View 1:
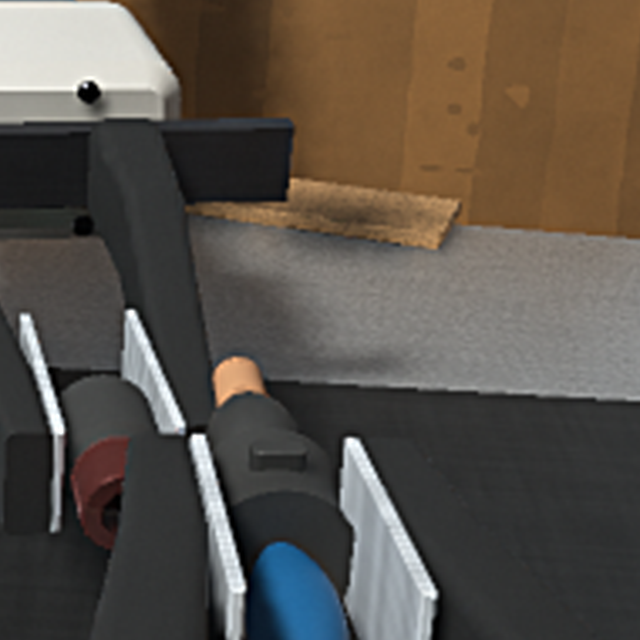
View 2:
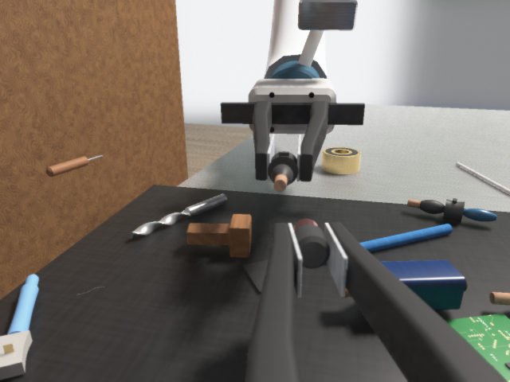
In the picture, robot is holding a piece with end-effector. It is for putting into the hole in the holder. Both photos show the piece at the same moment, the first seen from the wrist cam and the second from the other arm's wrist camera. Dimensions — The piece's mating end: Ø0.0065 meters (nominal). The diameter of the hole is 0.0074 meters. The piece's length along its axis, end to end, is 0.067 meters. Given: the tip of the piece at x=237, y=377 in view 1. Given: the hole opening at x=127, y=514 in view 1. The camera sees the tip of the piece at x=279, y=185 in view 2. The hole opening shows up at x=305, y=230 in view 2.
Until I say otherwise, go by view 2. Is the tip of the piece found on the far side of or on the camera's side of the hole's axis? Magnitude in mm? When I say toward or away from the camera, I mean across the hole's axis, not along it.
camera's side, 25.3 mm

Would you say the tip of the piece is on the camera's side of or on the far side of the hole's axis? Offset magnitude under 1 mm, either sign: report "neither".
camera's side

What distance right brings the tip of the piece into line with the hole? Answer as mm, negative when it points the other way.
6.9

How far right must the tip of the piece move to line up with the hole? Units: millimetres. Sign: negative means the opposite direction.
6.9

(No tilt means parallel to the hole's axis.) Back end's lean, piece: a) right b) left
a
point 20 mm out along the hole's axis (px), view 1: x=151, y=600
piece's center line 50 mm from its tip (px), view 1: x=289, y=597
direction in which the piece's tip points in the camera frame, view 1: [-0.01, -0.38, 0.92]
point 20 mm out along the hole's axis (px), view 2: x=301, y=216
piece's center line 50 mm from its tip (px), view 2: x=284, y=162
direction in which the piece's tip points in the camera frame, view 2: [-0.12, 0.30, -0.95]
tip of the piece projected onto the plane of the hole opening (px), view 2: x=280, y=187
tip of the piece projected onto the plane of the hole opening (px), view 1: x=232, y=367
